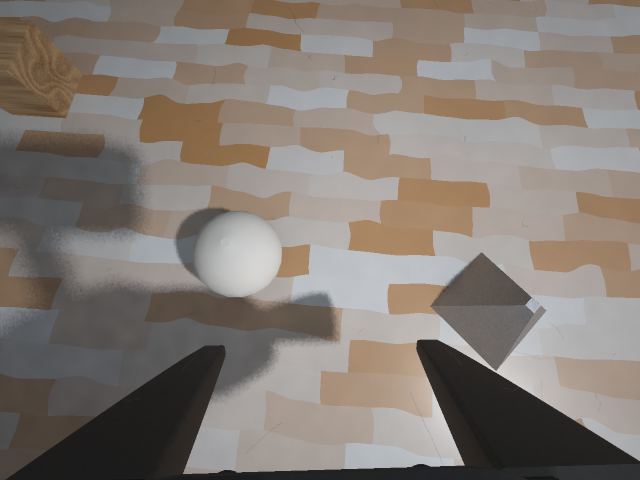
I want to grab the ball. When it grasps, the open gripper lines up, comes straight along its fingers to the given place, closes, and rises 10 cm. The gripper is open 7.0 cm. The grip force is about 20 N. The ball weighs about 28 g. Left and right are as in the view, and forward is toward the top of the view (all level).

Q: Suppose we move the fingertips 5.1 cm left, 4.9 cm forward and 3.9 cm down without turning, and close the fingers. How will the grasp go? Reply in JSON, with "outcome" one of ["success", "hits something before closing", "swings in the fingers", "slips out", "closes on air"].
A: {"outcome": "success"}
